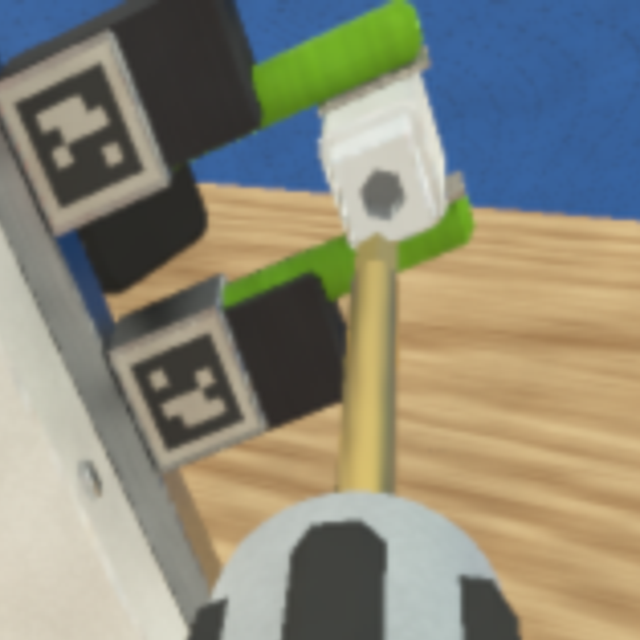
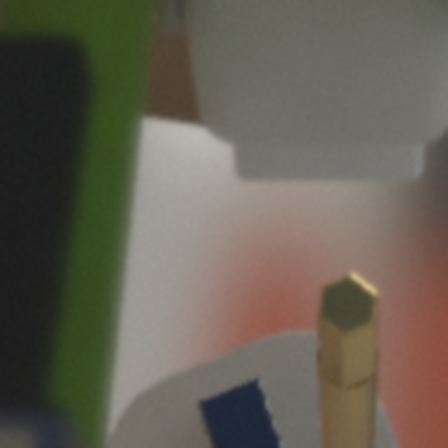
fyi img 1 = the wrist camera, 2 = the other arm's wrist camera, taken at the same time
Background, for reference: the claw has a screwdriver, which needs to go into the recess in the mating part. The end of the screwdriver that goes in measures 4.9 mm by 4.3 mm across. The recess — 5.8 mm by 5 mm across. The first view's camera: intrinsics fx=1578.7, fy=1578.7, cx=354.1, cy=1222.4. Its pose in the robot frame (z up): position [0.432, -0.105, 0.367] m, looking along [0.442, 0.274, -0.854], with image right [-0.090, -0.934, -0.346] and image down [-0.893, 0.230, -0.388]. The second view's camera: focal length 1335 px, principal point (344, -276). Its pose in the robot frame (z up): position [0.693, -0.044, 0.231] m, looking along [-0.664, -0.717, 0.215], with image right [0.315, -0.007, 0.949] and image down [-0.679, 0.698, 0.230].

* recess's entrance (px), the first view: (382, 195)
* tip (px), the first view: (376, 257)
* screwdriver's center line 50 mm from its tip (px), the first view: (368, 438)
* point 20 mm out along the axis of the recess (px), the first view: (380, 245)
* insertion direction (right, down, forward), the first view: [0.02, -0.73, 0.69]
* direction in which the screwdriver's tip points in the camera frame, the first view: [0.02, -0.73, 0.69]
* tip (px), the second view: (348, 304)
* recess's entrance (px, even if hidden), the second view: (328, 106)
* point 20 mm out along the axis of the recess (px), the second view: (331, 254)
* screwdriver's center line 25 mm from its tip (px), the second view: (347, 422)
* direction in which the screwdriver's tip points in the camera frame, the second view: [0.00, -0.72, -0.70]
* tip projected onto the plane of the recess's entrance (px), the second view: (348, 105)
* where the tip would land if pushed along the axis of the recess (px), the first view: (379, 184)

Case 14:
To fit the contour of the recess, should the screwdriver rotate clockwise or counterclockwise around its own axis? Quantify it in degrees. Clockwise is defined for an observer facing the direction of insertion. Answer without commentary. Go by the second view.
counterclockwise, 21.9°

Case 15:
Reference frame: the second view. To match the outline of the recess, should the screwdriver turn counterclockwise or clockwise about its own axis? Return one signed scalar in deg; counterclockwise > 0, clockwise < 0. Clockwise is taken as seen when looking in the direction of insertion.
21.9

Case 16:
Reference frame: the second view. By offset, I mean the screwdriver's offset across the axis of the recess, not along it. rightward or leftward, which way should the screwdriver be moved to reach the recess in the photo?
leftward

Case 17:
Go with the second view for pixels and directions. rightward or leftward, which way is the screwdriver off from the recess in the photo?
rightward
